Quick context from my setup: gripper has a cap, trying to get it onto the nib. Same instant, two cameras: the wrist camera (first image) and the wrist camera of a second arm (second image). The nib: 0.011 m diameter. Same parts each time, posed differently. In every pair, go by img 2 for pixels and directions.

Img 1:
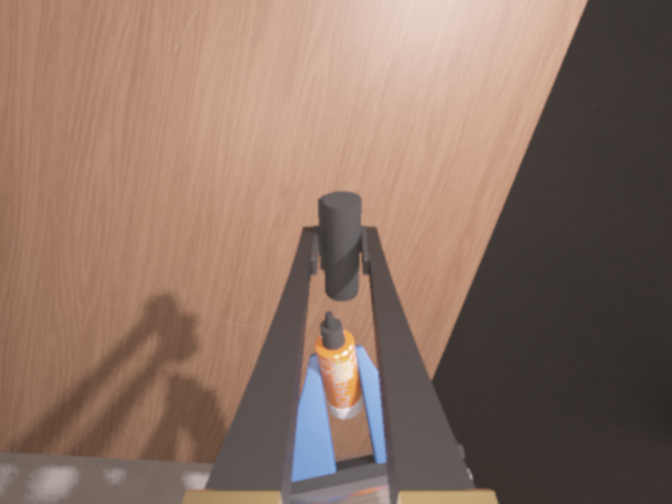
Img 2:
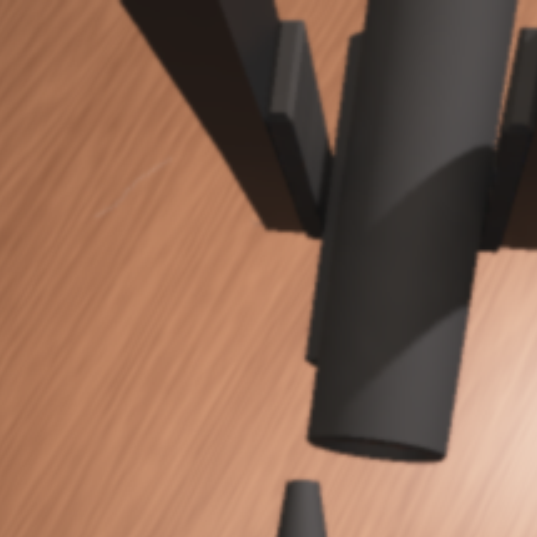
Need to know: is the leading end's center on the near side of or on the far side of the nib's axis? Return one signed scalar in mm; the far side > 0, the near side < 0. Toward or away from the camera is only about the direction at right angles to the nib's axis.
8.5
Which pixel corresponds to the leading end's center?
(375, 451)

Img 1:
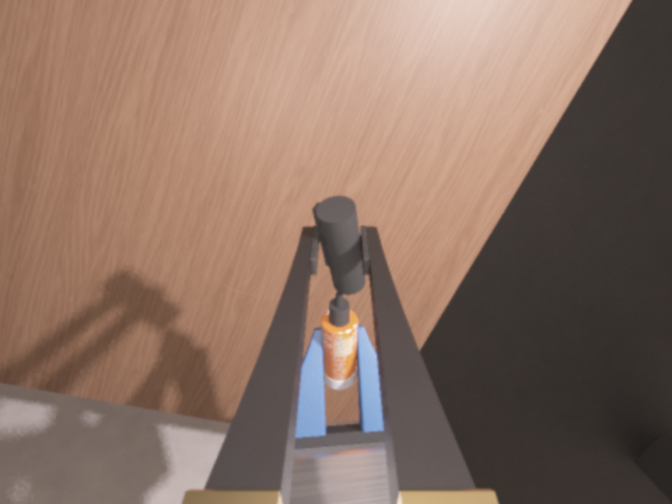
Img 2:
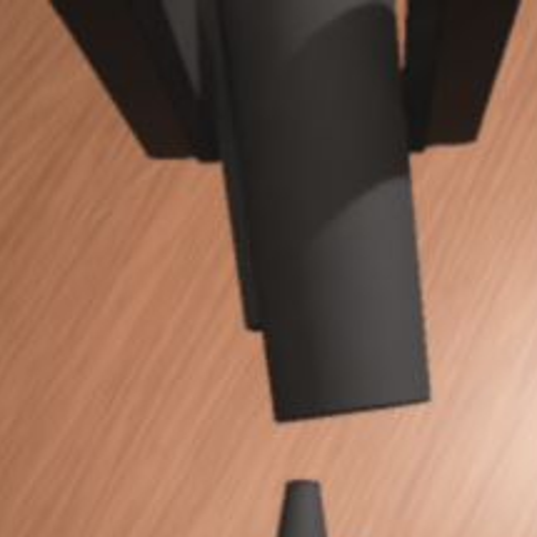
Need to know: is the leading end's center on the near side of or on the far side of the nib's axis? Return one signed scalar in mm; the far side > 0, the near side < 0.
0.0
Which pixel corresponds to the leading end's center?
(352, 413)

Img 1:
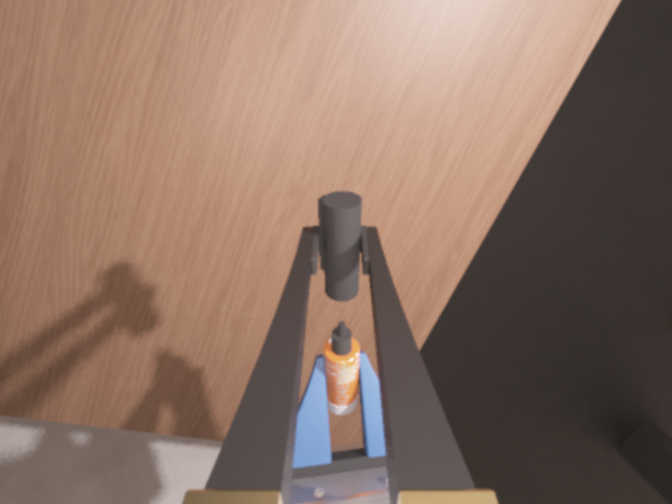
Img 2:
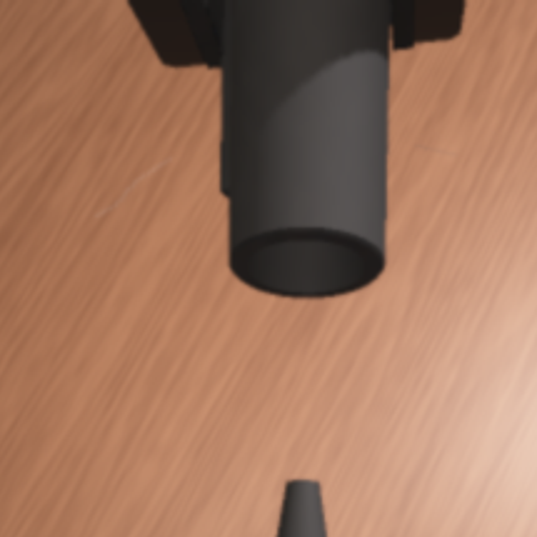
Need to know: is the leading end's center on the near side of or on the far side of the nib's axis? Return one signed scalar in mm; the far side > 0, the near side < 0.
0.0
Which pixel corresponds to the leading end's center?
(306, 268)

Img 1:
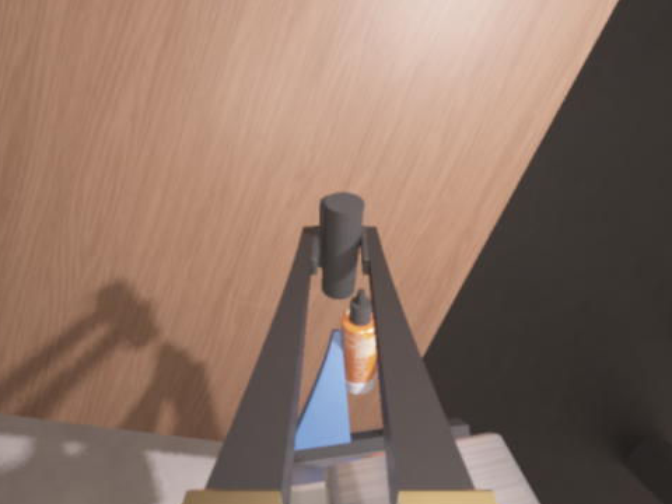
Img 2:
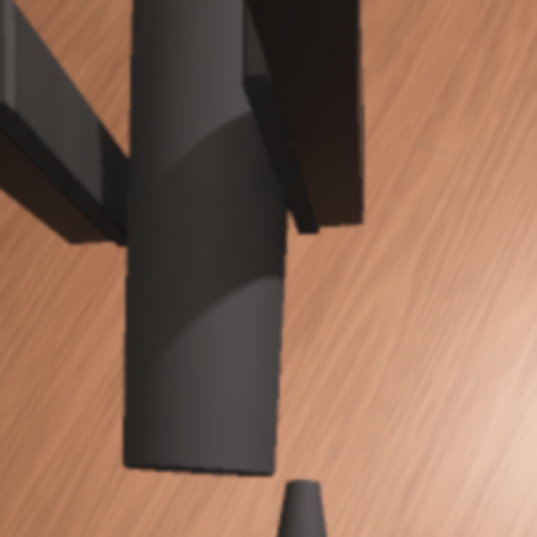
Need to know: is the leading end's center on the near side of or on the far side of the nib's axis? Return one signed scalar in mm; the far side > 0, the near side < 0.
2.9
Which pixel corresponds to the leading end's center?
(199, 472)

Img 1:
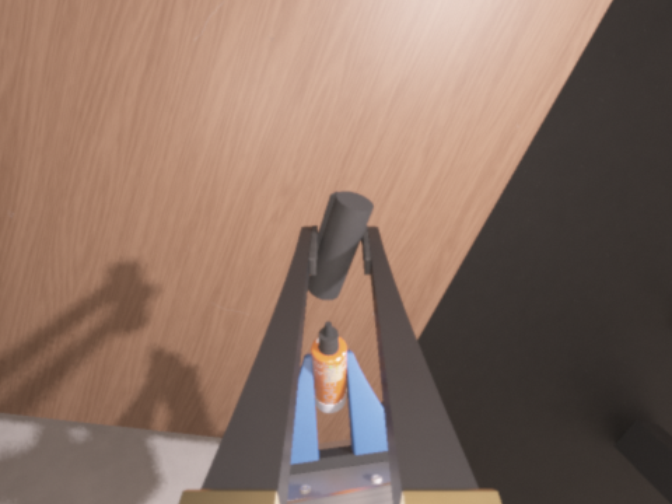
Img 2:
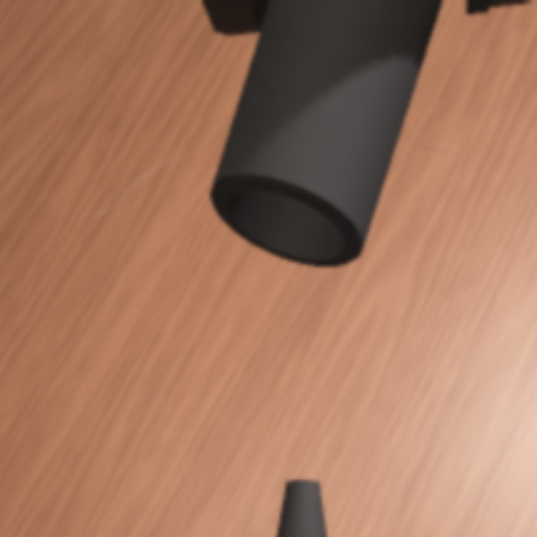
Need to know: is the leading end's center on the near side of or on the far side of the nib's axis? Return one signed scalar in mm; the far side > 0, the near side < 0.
-1.5
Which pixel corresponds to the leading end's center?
(286, 227)
